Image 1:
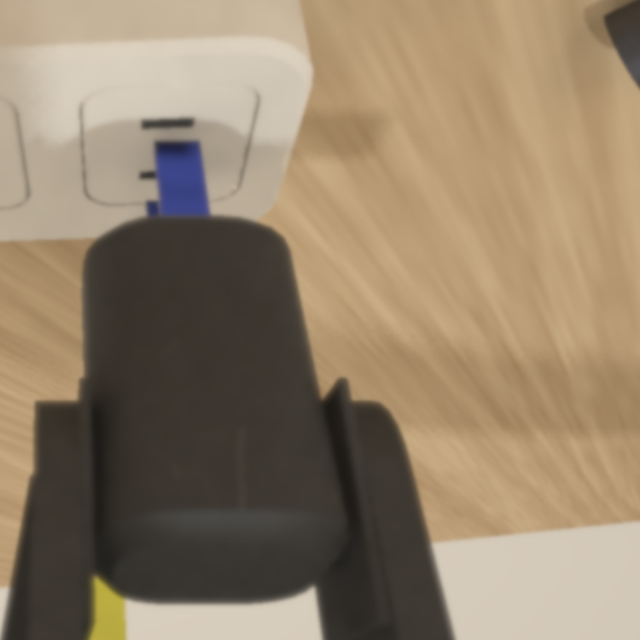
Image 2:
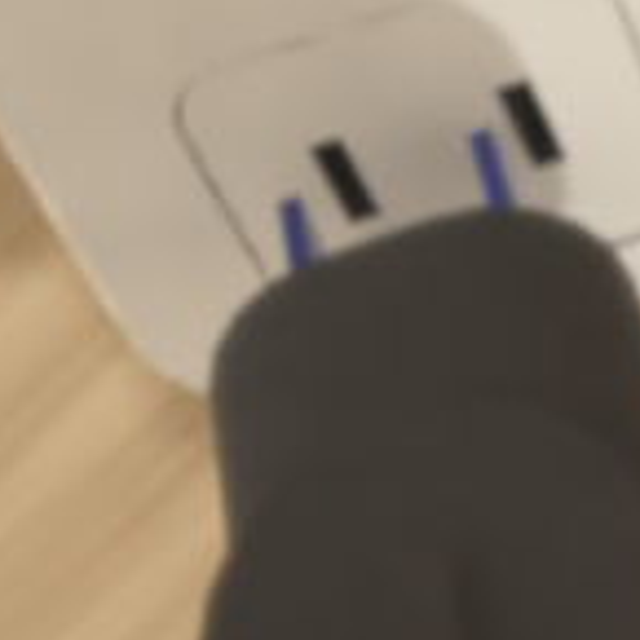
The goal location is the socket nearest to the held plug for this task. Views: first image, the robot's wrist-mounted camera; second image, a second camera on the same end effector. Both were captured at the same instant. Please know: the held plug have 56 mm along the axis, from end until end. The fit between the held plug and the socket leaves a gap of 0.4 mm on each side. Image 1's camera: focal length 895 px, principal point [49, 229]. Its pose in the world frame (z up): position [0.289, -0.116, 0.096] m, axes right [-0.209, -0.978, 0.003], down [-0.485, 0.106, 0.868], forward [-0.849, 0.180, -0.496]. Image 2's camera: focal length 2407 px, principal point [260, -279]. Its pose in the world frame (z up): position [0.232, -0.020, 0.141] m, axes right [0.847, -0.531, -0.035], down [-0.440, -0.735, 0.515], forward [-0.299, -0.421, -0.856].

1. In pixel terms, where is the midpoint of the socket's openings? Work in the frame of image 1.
[165, 150]
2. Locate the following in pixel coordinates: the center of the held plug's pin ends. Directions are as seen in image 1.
[171, 173]
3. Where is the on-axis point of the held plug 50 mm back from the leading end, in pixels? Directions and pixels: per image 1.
[210, 516]
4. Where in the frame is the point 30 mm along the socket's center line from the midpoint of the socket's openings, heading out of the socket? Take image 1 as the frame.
[181, 348]
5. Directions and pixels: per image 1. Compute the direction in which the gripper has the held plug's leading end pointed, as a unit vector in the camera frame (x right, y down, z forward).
[0.00, -0.79, 0.62]
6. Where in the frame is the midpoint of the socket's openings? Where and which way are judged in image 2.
[437, 153]
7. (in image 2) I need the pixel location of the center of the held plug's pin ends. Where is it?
[397, 196]
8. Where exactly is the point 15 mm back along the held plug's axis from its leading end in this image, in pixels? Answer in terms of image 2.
[437, 362]
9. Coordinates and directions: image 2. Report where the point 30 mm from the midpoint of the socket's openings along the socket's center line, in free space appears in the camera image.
[453, 532]
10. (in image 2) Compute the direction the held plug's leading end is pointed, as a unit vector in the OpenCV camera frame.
[-0.10, -0.47, 0.88]
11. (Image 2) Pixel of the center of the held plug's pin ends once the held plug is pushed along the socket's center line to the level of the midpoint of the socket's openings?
[397, 176]
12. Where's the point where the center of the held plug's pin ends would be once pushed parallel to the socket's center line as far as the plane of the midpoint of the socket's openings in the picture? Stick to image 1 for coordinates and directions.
[170, 162]
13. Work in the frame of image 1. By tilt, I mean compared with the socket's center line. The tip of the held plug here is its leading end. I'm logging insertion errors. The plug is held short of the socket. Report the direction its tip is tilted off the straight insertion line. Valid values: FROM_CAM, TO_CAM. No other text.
FROM_CAM
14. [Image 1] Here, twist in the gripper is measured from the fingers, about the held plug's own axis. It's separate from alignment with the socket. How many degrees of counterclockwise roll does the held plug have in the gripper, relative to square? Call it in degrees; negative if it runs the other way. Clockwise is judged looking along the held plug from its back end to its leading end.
0
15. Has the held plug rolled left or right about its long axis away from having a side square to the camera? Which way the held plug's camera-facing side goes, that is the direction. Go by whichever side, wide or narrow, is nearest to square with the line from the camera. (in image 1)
right
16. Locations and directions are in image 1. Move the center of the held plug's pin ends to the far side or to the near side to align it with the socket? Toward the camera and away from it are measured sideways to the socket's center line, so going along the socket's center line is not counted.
near side
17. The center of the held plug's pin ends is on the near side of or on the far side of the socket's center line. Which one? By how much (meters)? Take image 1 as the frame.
far side, 0.0032 m
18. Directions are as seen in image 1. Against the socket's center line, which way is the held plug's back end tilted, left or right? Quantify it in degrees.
right, 1°
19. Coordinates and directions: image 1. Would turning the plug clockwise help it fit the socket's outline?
No.
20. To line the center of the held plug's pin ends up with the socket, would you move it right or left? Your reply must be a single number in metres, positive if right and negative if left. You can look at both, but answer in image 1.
-0.0005
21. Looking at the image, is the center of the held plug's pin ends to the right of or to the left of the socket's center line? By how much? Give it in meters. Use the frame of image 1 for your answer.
right, 0.0005 m
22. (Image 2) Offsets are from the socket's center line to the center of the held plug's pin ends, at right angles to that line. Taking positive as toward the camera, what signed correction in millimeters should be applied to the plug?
+1.9 mm
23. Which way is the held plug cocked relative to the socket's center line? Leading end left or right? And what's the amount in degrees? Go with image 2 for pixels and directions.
left, 8°
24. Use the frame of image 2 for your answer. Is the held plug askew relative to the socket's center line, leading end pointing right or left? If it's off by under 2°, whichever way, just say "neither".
left
